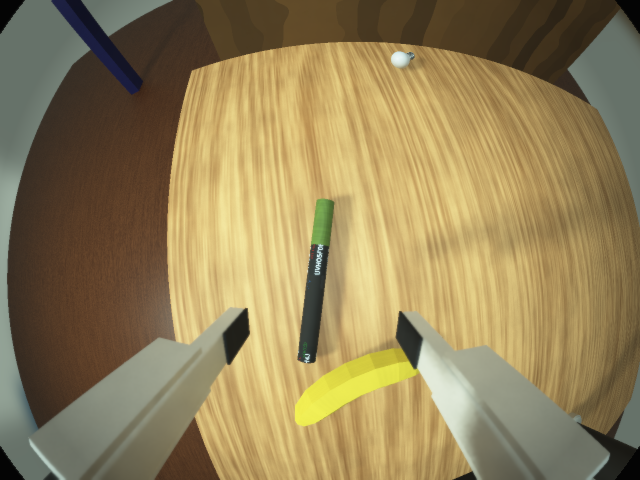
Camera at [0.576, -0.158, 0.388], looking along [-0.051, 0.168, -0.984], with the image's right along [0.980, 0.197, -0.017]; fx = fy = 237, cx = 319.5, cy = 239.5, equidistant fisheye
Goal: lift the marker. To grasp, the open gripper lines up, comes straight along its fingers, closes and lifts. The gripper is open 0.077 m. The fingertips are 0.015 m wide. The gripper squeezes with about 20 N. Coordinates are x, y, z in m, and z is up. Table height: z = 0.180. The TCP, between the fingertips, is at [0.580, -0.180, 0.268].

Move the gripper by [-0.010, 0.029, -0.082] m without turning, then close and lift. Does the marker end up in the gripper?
Yes.

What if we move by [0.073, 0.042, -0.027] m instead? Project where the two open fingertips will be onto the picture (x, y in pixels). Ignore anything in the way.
[388, 272] and [484, 270]

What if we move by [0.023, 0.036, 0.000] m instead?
[306, 263] and [446, 264]
